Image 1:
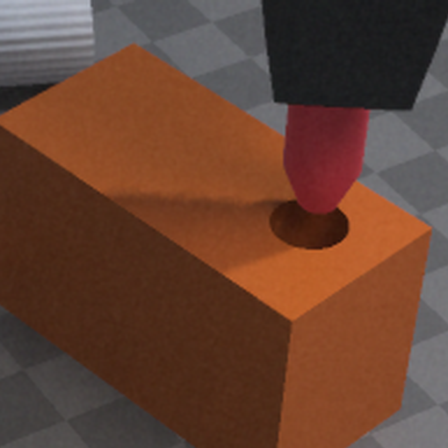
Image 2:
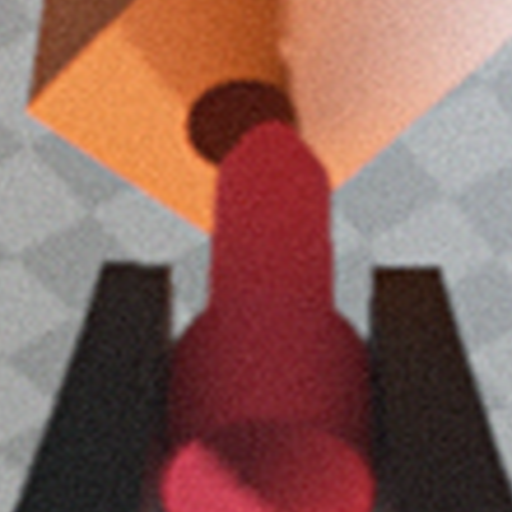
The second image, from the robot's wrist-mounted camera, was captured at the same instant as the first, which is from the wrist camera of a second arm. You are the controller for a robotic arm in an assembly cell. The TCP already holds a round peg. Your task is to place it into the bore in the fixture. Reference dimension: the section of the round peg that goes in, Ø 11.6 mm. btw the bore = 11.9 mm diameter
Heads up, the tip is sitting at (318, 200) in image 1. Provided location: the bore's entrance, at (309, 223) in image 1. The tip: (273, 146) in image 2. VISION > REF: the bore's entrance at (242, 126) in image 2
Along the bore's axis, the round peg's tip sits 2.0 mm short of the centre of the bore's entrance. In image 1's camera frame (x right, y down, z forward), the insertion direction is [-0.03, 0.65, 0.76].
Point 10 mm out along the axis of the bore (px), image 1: (316, 167)
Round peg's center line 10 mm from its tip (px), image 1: (324, 146)
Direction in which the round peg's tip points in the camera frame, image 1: [-0.02, 0.61, 0.79]
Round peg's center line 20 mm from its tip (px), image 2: (271, 275)
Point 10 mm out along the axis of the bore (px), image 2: (245, 186)
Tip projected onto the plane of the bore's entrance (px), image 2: (272, 134)
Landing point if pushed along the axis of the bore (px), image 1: (316, 211)
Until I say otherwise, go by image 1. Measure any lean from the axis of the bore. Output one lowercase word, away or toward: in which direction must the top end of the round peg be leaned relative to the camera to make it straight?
away
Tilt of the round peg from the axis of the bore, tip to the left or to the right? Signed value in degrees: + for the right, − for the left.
0
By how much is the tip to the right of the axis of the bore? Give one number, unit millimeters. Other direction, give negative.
+1
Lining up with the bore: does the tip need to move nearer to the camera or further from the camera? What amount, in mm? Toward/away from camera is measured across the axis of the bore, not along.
3 mm nearer
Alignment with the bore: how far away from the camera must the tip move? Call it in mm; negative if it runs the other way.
-3
